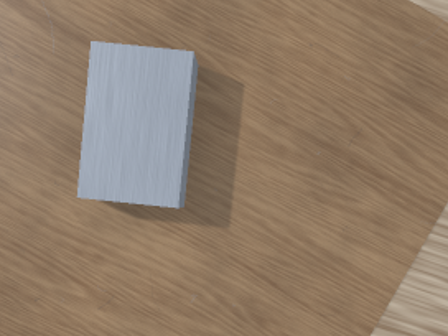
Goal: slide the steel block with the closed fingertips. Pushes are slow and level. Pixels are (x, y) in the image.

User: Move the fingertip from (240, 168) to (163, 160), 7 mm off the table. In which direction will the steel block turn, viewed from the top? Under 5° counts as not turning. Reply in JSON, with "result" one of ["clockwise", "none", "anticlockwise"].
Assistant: {"result": "clockwise"}
